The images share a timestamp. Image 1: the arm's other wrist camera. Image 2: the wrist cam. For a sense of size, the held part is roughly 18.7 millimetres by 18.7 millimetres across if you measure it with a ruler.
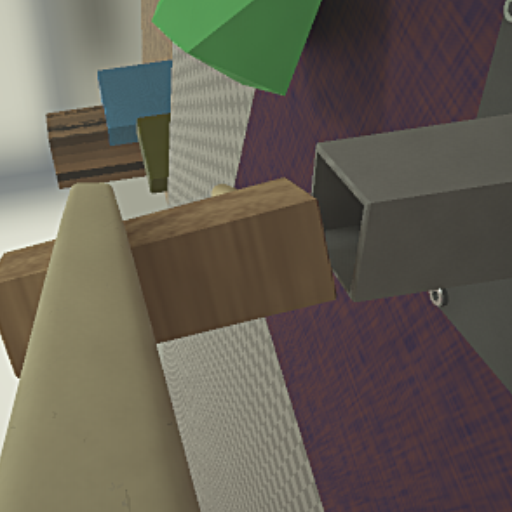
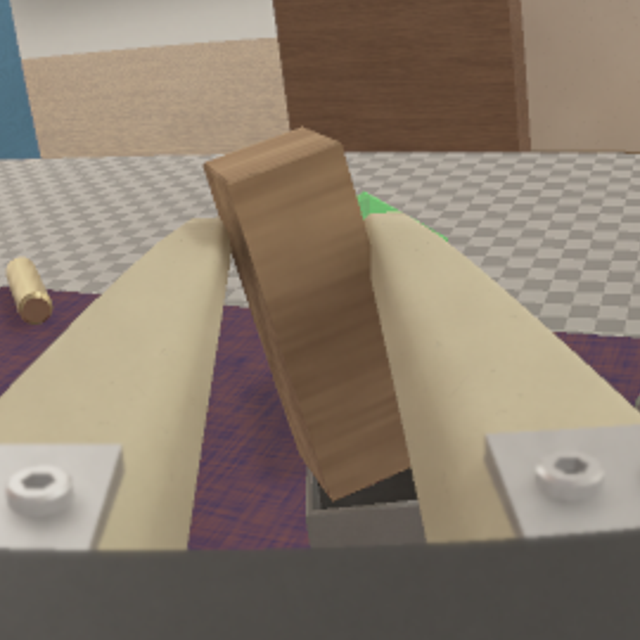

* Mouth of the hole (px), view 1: (333, 221)
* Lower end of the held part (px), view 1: (310, 234)
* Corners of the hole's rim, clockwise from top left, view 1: (317, 151), (364, 205), (349, 293), (308, 232)
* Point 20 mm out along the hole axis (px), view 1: (229, 236)
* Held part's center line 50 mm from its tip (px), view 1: (53, 300)
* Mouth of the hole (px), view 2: (364, 474)
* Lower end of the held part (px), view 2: (362, 458)
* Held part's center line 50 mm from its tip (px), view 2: (284, 205)
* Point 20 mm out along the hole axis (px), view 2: (353, 382)
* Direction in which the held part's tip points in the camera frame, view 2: [0.28, 0.90, 0.34]
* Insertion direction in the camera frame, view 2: [0.13, 0.92, 0.37]
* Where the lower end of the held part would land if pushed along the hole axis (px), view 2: (365, 483)
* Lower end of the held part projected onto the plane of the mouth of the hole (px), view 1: (340, 229)
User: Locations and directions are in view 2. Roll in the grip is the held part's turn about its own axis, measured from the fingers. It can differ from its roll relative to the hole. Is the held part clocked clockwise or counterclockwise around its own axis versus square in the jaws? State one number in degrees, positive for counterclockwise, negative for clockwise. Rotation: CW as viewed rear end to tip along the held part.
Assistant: 17
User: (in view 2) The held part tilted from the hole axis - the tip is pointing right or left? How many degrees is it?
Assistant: Right, 9°
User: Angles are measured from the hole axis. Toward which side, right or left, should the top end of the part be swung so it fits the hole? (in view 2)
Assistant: right
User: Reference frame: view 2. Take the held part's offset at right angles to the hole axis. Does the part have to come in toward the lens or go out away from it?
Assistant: out
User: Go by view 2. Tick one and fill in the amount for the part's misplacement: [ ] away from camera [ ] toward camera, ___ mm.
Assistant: Toward camera, 3 mm
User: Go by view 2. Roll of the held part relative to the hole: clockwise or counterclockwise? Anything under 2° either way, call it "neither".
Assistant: Counterclockwise
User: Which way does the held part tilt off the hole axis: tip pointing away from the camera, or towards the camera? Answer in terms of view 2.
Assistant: Towards
